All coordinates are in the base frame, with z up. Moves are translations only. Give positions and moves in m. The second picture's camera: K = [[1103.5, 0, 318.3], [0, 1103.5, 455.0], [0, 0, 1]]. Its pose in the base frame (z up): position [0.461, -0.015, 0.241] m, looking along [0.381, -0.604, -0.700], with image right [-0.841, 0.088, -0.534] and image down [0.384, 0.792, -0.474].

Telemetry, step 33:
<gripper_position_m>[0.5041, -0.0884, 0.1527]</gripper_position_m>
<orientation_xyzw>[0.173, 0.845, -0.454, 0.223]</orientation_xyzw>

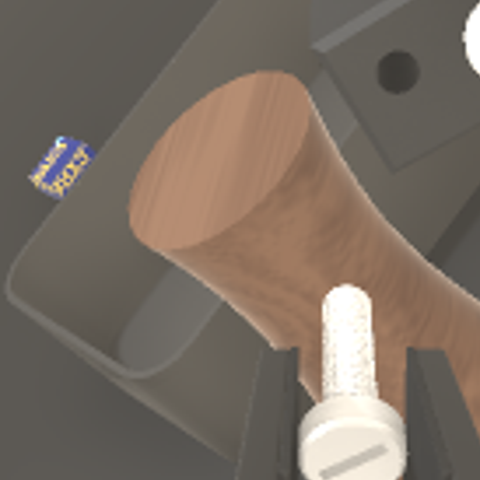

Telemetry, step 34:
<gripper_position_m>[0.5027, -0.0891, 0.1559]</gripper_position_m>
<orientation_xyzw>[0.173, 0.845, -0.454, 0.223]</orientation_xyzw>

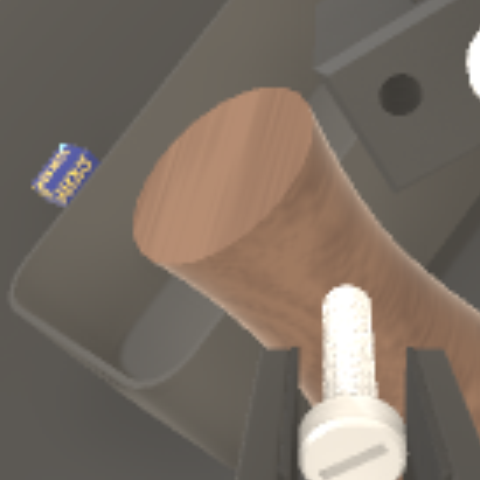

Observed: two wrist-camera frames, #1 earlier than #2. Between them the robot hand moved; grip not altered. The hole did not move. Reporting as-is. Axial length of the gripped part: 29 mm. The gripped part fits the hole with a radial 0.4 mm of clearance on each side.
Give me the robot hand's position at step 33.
[0.5041, -0.0884, 0.1527]
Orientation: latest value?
[0.173, 0.845, -0.454, 0.223]
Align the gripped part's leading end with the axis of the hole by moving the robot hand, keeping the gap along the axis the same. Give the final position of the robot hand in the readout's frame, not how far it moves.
[0.4926, -0.0891, 0.1548]
